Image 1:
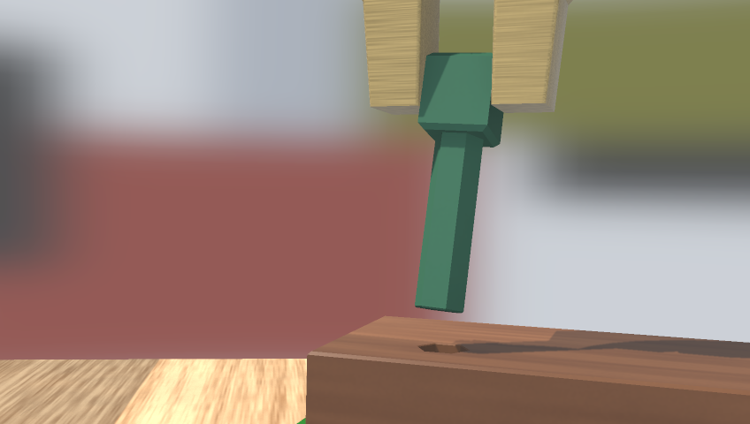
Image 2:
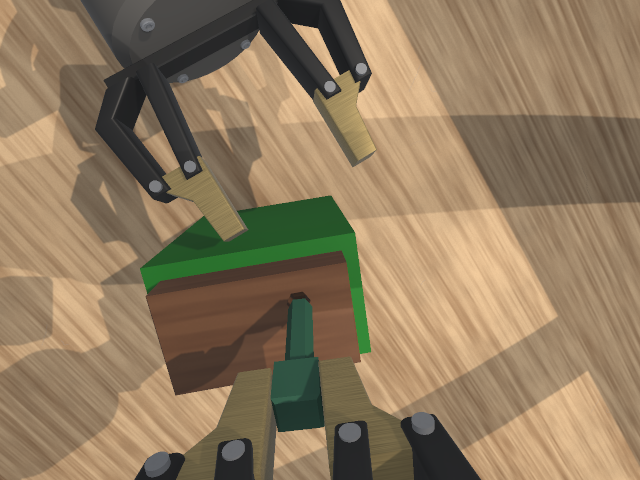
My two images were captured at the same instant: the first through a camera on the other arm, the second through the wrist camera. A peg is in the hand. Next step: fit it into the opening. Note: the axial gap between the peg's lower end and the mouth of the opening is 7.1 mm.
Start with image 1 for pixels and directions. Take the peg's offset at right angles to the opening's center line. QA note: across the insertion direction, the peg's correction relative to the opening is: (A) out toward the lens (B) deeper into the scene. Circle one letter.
B

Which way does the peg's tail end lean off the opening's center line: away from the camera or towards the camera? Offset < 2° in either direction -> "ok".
Away

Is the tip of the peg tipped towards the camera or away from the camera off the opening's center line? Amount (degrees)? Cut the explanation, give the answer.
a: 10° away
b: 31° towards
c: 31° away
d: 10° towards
d

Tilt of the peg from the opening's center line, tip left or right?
Left

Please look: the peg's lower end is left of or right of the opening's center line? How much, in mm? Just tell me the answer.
Left, 1 mm

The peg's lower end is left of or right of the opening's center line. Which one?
Left

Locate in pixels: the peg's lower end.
(438, 310)

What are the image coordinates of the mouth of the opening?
(443, 348)

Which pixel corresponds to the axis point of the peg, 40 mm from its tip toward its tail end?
(463, 100)

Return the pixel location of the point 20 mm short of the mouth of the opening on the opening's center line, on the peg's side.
(445, 239)

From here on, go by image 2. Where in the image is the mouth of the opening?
(298, 302)

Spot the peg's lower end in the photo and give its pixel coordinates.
(300, 307)

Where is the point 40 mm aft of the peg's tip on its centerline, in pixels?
(298, 393)

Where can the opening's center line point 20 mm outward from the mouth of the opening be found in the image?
(298, 326)

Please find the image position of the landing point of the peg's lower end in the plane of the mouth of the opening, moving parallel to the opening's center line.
(299, 299)

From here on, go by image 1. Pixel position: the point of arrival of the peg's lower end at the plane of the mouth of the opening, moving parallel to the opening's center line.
(437, 348)

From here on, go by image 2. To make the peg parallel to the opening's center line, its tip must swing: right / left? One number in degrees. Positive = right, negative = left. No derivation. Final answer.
-1

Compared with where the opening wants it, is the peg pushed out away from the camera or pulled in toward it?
Pulled in

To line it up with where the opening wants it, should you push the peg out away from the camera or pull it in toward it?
Push out
